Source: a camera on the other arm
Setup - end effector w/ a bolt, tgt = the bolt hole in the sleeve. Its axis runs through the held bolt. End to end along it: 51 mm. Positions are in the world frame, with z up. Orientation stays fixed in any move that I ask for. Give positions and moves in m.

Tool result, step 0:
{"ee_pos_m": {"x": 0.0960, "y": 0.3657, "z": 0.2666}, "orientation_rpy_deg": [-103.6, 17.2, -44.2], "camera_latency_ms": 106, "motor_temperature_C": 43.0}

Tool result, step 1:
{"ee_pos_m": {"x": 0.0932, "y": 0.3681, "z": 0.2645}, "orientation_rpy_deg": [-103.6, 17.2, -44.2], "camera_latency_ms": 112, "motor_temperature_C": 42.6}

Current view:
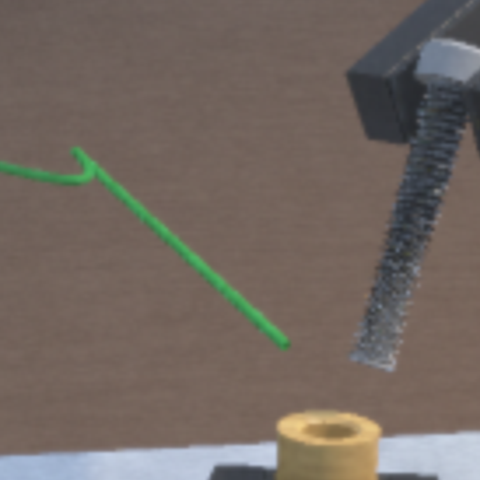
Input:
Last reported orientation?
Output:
[-103.6, 17.2, -44.2]
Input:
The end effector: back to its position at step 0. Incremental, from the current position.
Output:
{"x": 0.0028, "y": -0.0024, "z": 0.0021}
